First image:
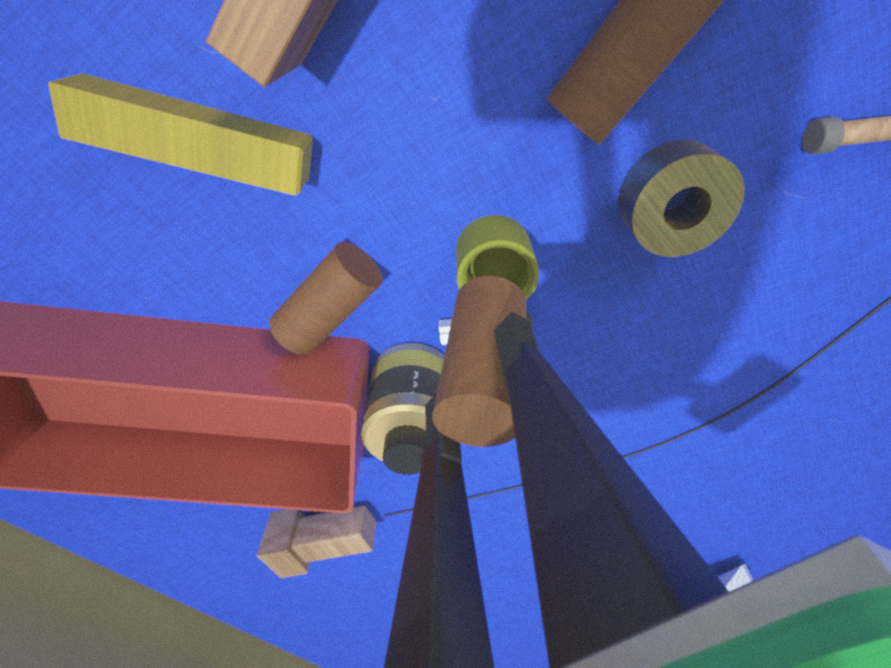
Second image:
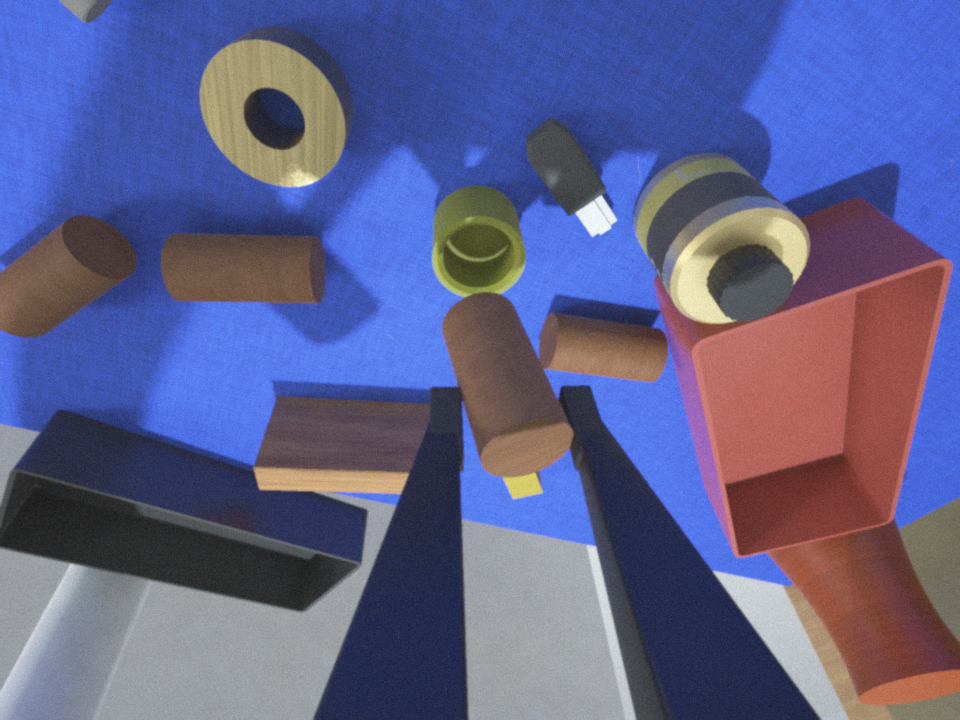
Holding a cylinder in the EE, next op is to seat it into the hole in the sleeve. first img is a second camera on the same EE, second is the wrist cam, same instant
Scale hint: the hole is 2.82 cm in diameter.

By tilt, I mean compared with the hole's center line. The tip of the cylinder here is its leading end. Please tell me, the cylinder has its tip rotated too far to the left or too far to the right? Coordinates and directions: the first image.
Too far to the right.
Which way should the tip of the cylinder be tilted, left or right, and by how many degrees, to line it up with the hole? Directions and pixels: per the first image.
Left, 10 degrees
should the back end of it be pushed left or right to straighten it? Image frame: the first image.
right
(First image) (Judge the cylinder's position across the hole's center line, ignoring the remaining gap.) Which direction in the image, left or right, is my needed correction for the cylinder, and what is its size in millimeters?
Right, 4.8 mm
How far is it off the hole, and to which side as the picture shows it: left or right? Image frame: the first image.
4.8 mm to the left
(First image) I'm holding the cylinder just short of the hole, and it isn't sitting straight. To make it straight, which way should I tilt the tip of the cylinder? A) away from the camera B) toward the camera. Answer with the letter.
A
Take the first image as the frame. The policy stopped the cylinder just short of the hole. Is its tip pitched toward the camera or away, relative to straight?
Its tip is pitched toward the camera.
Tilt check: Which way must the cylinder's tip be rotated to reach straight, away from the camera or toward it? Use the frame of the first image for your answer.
The tip must be rotated 6° away from the camera.
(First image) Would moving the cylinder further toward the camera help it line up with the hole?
No
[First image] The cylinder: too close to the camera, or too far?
Too close
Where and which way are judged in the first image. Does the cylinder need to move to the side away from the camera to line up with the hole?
Yes
